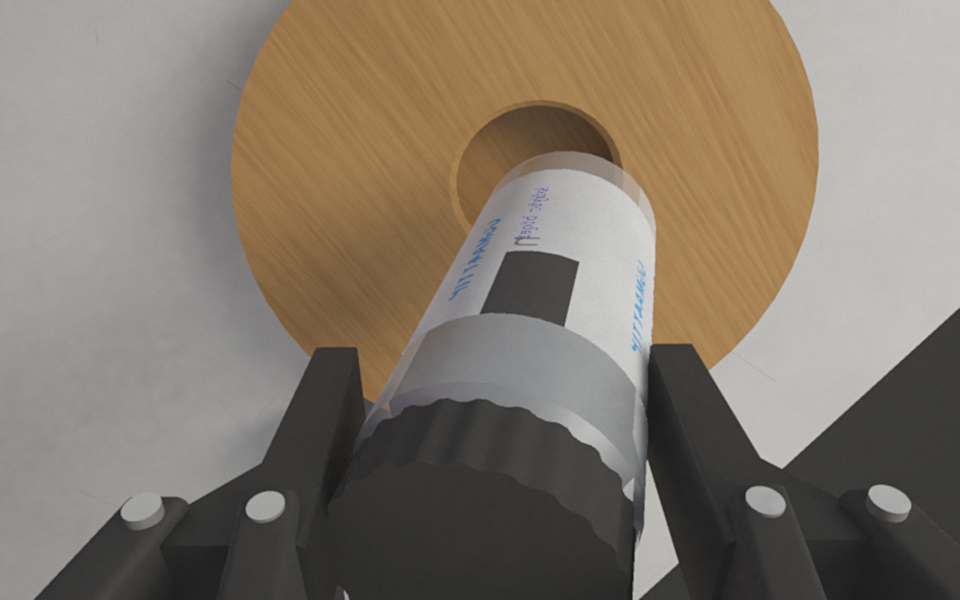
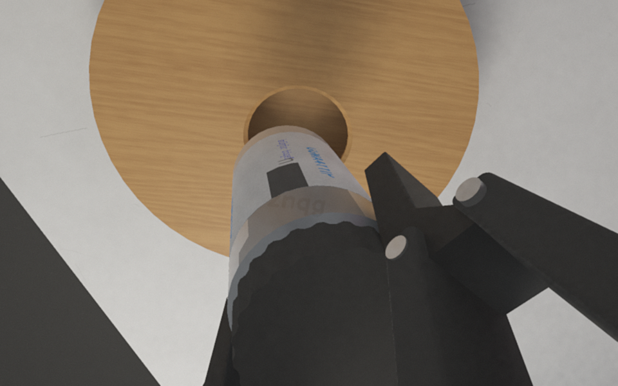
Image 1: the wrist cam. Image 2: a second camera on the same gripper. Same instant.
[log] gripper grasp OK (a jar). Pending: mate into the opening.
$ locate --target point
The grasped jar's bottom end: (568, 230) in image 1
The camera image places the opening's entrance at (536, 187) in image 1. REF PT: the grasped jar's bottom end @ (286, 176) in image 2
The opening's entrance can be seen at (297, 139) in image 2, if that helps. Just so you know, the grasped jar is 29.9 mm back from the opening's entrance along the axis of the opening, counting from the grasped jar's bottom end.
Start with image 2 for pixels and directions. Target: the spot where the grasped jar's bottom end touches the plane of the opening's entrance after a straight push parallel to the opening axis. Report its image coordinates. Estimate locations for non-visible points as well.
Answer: (288, 147)
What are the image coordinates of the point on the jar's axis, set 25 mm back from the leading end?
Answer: (292, 197)
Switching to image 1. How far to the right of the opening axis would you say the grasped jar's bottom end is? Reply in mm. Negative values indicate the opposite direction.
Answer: 6.0
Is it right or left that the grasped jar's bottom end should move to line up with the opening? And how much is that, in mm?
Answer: 6.0 mm left
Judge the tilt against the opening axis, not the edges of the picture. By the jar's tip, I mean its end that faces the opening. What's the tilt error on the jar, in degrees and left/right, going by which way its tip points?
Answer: 13.3° right
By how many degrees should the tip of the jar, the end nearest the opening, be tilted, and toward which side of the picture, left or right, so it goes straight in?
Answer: 13.3° to the left
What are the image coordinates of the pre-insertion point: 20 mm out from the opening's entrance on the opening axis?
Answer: (541, 214)
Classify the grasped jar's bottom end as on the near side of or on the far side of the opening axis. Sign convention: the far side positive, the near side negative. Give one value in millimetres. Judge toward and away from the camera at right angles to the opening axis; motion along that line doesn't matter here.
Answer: 2.1
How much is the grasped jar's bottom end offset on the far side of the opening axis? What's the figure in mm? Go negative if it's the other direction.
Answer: 2.1
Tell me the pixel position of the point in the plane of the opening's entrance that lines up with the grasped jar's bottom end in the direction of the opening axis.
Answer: (557, 188)
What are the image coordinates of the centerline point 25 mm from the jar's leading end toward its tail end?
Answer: (555, 276)
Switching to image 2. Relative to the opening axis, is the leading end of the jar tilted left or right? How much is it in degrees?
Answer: 7.4 degrees left
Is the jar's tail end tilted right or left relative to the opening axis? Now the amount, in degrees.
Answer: 7.4 degrees right
